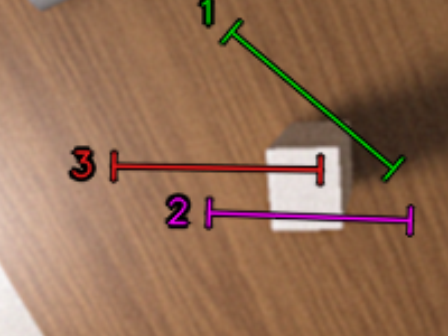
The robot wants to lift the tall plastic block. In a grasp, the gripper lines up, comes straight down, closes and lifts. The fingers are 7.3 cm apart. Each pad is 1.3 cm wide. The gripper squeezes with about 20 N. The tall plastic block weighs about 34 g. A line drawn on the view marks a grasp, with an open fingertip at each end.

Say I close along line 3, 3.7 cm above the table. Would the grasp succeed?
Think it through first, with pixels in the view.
Open fingertips: (113, 166) and (320, 169)
Way in: a finger hits the tall plastic block at (314, 205).
Answer: No.
